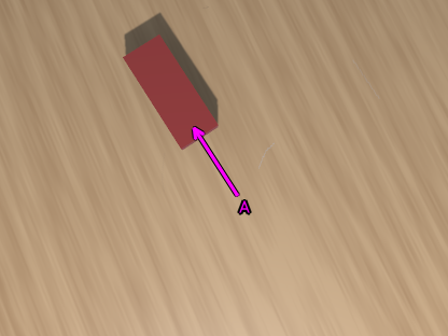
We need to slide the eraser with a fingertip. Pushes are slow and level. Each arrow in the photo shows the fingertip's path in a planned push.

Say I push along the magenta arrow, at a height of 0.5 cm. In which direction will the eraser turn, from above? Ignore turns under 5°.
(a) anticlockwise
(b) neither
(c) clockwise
b
